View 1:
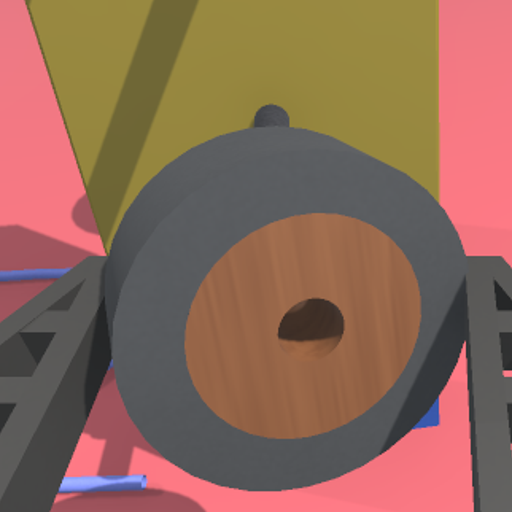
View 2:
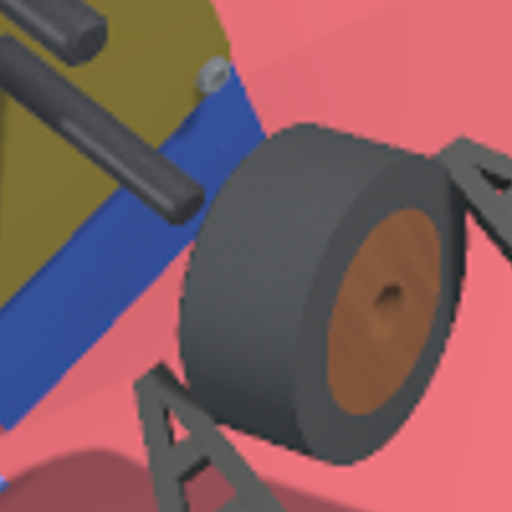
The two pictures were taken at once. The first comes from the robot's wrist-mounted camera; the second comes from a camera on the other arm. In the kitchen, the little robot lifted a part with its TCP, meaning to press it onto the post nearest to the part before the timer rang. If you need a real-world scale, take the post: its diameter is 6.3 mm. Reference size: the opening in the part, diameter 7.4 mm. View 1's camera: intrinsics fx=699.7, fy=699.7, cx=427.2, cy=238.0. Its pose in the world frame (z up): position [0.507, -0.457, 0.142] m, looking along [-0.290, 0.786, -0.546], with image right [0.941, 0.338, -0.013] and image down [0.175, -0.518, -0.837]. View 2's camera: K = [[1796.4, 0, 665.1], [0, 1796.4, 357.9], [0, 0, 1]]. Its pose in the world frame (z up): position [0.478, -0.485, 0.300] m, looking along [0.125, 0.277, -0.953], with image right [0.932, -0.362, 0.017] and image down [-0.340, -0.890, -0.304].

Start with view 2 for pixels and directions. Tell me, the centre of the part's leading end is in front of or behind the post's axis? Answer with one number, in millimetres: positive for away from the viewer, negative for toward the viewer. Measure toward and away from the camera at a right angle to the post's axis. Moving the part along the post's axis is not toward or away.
1.7
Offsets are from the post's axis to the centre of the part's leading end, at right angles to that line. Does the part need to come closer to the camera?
Yes.
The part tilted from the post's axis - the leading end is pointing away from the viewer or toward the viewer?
away
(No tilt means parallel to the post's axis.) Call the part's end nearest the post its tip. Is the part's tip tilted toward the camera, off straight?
No.
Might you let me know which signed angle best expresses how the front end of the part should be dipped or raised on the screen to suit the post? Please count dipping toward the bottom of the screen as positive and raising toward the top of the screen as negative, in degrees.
-18°
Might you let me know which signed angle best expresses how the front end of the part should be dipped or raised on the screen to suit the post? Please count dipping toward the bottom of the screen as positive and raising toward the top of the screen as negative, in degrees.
-18°
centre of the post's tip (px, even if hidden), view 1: [270, 215]
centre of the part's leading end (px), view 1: [273, 279]
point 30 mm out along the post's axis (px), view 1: [269, 359]
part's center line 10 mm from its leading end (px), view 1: [295, 308]
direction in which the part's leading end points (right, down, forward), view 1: [-0.44, -0.28, 0.85]
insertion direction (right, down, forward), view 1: [-0.18, -0.54, 0.83]
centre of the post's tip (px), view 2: [191, 209]
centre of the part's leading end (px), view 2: [272, 275]
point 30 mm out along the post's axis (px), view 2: [372, 353]
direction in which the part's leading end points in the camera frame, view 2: [-0.91, -0.29, 0.31]
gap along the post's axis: 13.2 mm
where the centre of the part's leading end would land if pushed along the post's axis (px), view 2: [195, 213]
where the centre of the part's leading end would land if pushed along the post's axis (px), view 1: [273, 225]
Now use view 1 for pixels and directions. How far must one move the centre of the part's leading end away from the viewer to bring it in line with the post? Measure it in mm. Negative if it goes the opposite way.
-1.7
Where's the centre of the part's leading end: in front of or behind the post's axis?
behind
